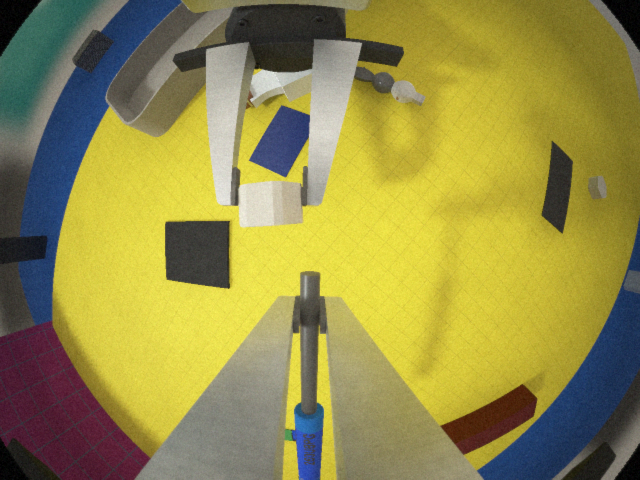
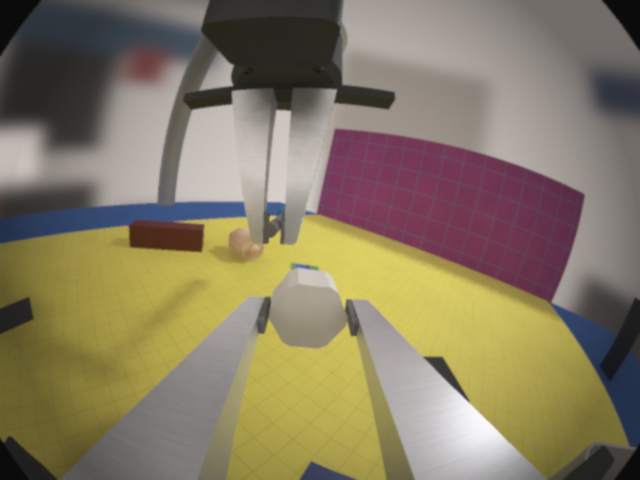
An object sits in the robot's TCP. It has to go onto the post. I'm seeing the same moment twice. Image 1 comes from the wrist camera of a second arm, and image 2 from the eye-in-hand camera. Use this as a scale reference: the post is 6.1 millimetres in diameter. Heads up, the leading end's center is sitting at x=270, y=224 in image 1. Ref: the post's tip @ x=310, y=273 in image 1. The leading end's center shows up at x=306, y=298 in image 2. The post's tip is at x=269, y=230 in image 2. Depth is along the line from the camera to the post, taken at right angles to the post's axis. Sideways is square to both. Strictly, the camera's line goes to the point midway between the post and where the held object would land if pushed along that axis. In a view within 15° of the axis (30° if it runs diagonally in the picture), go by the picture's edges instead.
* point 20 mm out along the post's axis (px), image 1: x=311, y=206
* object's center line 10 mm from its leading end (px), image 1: x=269, y=199
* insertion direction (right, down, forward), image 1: [-0.03, 0.99, 0.13]
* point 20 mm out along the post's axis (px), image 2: x=259, y=240
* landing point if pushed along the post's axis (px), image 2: x=306, y=284
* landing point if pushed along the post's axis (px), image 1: x=270, y=258

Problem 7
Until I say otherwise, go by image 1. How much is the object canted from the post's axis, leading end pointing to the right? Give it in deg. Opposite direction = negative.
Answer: +4

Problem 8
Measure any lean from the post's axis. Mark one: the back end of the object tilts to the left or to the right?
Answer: left

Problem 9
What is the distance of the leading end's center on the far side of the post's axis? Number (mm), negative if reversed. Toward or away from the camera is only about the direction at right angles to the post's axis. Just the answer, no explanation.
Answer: +25

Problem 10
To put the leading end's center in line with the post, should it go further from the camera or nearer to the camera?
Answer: nearer

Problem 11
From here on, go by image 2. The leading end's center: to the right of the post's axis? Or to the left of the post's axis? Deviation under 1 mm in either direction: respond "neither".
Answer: right
